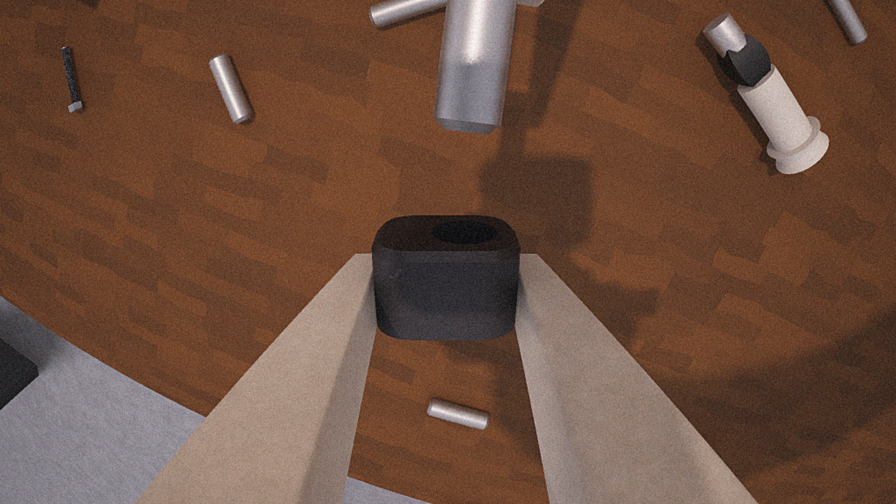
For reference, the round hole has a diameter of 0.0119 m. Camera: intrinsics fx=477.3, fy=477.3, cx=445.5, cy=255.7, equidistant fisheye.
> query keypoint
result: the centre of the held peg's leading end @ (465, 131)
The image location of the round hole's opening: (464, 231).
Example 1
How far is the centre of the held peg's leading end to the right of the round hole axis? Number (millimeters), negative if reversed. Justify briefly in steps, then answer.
Tip at (465, 131), round hole at (464, 231)
Gap along the axis ≈ 18.5 mm
Pushed straight in, it lands at (464, 241)
Its miss has a component of 0.3 px to the left
Scale that way ≈ 5.82 px/mm
Offset = 0.3 / 5.82 = 0.1 mm
Final answer: -0.1
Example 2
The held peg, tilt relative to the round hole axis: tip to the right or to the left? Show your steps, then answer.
Tip at (465, 131)
10 mm back along its center line: (473, 68)
If it were straight, that would be at (466, 67)
The difference has a component of 7.5 px to the right
At about 6.56 px/mm, that's 7.5 / 6.56 = 1.1 mm
Its back end leans asin(1.1 / 10) = 6° that way, so its tip points to the left
Final answer: Left
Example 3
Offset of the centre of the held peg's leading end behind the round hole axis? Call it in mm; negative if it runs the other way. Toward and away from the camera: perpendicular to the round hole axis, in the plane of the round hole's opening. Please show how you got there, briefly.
Tip at (465, 131), round hole at (464, 231)
Gap along the axis ≈ 18.5 mm
Pushed straight in, it lands at (464, 241)
Its miss has a component of 10.0 px toward the viewer
Scale that way ≈ 2.1 px/mm
Offset = 10.0 / 2.1 = 4.8 mm
Final answer: -4.8
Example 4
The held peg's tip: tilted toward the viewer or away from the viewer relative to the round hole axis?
Toward
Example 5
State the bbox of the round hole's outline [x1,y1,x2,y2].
[431, 220, 498, 244]
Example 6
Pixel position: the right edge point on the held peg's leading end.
(489, 134)
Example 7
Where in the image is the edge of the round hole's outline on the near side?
(464, 244)
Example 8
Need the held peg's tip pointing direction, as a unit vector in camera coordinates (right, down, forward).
[-0.12, 0.95, 0.30]
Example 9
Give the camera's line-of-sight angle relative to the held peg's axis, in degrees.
88°
